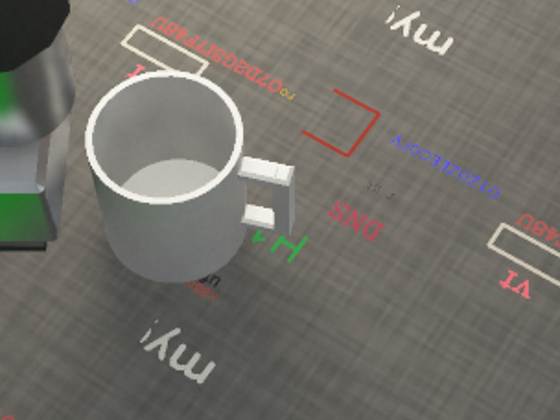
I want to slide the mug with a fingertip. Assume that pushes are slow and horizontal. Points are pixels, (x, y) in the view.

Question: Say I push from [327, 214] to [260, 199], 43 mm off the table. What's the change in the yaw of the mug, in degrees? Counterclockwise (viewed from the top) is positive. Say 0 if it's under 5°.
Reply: 0
